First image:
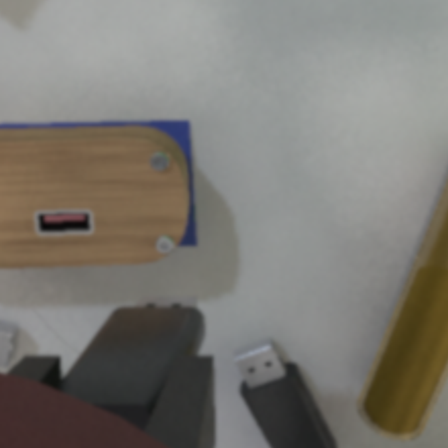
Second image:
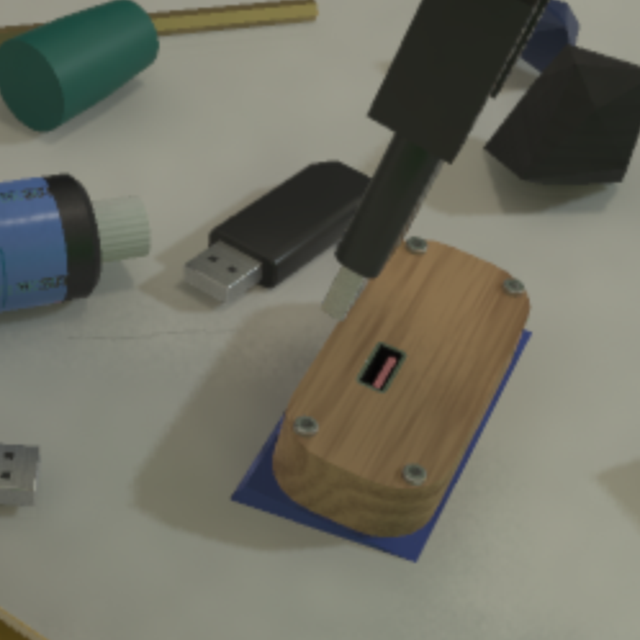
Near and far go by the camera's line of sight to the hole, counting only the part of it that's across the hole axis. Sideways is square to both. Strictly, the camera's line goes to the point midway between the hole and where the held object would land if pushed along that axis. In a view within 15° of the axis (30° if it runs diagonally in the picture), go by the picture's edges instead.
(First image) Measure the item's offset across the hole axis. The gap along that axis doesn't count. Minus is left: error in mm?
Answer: 28.7 mm
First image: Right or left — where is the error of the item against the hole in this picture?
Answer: Right
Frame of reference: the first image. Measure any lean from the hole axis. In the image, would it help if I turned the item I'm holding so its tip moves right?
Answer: No
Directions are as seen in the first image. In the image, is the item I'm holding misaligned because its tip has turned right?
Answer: Yes
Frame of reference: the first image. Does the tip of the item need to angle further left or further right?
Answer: Further left
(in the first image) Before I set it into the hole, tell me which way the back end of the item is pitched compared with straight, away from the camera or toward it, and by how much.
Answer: Toward the camera by 5°
